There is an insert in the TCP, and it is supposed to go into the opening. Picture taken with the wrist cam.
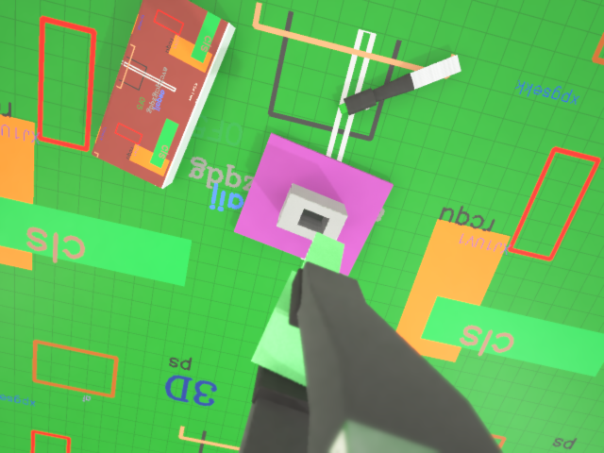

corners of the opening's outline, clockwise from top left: [304, 208], [329, 218], [322, 234], [297, 224]

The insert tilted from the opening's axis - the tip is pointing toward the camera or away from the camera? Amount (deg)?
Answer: away, 1°

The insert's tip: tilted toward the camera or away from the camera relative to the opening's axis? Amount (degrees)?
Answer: away, 1°
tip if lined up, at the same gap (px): [314, 252]
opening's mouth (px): [313, 221]
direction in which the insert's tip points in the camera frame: [0.17, -0.31, 0.94]

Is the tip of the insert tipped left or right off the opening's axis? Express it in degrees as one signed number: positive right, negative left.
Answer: 9

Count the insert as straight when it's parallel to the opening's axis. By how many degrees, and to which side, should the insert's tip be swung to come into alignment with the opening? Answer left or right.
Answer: 9 degrees, left
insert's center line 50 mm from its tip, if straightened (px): [331, 285]
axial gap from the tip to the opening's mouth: 55.8 mm
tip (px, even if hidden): [327, 245]

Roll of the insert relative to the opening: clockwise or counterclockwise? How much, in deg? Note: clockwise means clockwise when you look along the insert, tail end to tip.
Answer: 0°

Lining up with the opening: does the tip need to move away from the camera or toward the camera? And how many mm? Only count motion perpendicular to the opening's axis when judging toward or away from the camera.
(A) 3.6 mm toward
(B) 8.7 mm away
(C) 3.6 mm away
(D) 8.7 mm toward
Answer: C

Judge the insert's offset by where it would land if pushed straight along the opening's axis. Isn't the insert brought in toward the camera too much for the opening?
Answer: Yes
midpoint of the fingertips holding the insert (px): [307, 322]

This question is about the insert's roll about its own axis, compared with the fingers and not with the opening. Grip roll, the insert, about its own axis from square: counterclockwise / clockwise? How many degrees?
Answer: 0°
